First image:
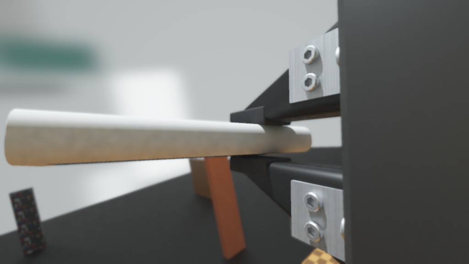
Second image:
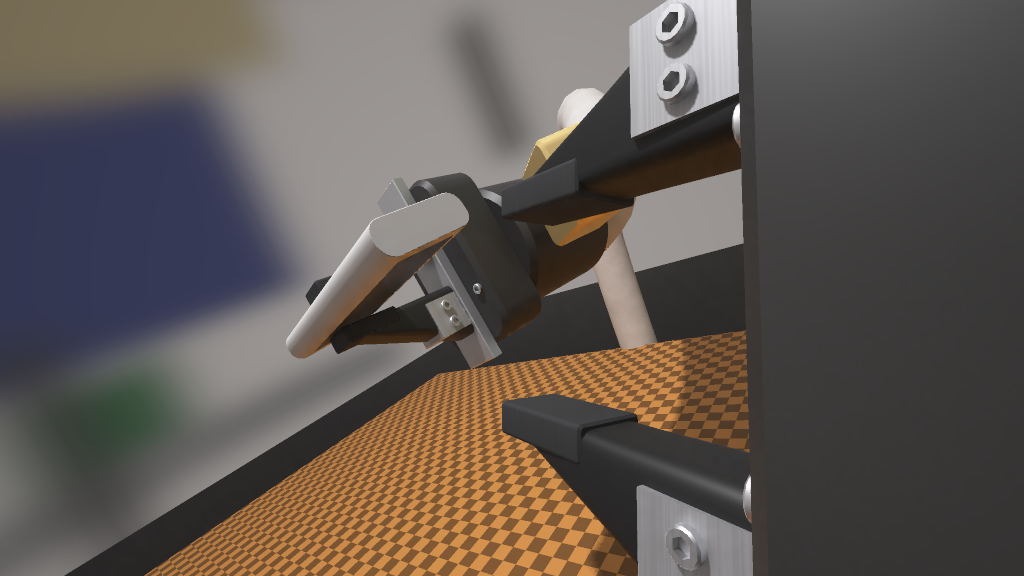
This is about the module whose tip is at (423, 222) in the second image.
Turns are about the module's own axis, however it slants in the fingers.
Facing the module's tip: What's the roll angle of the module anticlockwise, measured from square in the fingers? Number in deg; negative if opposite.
+6
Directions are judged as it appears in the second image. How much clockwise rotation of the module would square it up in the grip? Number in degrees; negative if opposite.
+6
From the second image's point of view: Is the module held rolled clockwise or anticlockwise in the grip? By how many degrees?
Anticlockwise, 6 degrees
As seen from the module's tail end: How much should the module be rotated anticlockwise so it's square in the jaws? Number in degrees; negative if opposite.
+6
